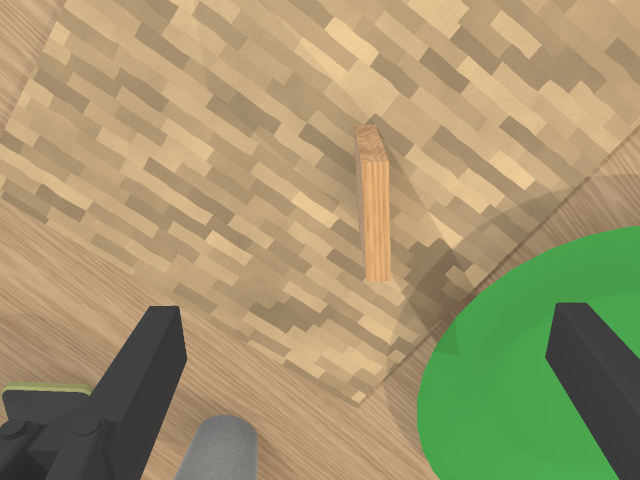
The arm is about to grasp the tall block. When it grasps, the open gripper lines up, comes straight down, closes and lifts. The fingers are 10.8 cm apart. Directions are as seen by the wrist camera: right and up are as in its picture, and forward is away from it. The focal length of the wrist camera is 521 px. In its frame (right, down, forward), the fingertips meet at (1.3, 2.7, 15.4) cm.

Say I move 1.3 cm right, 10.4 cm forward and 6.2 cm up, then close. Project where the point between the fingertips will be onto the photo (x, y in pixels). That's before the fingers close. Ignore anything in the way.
(373, 170)

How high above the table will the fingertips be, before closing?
4.8 cm

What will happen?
It's held firmly, and lifts cleanly.

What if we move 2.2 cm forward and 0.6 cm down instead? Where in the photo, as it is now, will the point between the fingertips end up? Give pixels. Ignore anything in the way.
(359, 338)

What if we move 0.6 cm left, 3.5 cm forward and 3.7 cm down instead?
(339, 417)
